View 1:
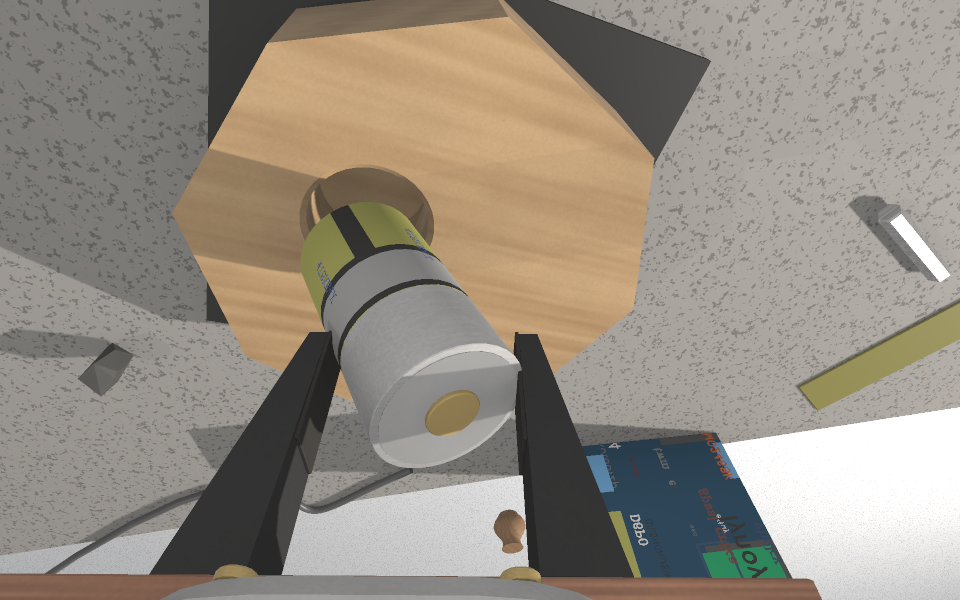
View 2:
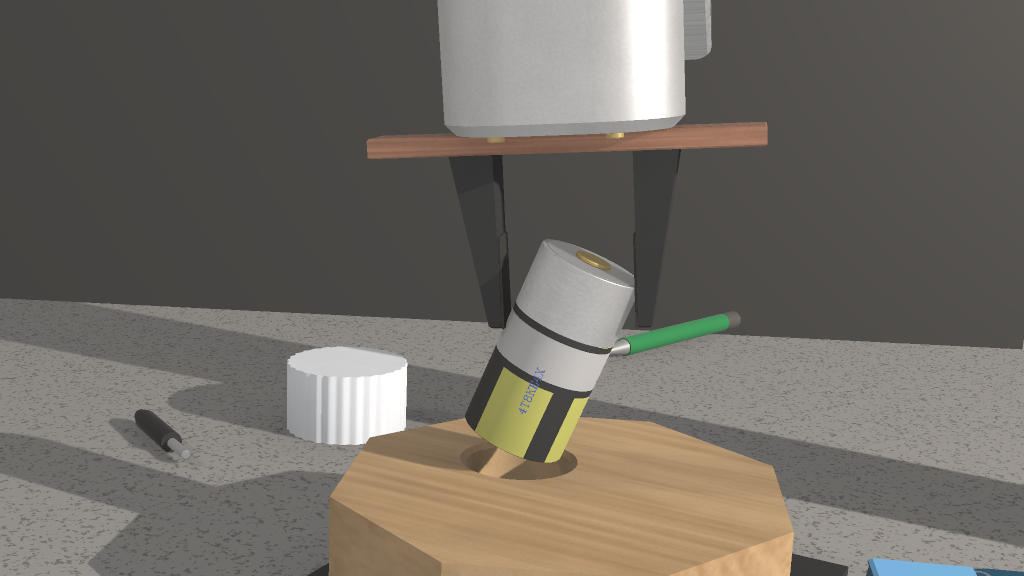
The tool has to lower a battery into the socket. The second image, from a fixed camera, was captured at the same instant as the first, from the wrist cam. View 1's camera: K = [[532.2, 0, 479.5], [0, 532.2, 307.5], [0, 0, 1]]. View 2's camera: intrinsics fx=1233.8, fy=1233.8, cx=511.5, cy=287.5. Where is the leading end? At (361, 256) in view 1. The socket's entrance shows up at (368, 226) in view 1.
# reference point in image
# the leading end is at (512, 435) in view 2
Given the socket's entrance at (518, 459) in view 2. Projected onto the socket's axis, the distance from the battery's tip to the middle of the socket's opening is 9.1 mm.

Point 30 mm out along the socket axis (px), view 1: (359, 290)
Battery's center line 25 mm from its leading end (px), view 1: (391, 307)
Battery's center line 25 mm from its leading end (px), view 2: (544, 366)
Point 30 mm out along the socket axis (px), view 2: (522, 368)
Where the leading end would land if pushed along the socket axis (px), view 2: (511, 462)
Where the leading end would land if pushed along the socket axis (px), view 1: (364, 238)
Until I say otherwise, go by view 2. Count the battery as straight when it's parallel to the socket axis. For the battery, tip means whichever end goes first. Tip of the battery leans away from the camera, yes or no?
Yes
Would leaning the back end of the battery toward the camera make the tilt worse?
Yes
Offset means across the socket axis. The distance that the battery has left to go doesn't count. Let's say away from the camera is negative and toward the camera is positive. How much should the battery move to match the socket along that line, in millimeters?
-3.8 mm
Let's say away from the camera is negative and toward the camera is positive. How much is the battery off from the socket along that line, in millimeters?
+3.8 mm
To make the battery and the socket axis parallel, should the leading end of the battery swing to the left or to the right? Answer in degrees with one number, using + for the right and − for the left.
21
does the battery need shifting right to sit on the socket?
yes
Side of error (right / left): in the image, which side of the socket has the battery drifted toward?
Left
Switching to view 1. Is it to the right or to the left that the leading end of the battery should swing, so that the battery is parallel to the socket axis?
Right
